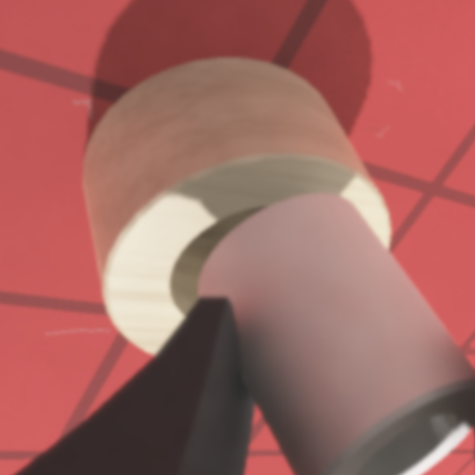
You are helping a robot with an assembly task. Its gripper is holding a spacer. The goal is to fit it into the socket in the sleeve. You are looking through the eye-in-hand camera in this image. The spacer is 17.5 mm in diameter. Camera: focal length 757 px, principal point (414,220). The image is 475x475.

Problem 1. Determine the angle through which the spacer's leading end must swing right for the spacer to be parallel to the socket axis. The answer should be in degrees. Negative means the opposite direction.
8

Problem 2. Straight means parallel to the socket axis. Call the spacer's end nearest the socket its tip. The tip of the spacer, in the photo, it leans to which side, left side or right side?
left

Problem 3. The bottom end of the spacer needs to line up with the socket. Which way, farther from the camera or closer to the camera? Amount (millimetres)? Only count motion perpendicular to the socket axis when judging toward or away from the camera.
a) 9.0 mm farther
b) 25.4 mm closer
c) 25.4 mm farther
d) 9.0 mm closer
a

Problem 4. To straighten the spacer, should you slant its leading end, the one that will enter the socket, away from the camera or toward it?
away

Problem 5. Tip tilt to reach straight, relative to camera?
8° away from the camera.
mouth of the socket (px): (258,271)
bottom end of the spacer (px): (284,259)
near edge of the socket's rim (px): (233,213)
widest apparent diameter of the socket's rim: 176 px
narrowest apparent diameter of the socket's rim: 116 px
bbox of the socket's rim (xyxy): [169, 205, 339, 330]
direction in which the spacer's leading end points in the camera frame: [-0.53, -0.68, 0.50]
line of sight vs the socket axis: 48°

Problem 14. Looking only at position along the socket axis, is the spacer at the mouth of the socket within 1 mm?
no
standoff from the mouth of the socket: 8.0 mm
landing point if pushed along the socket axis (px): (262,207)
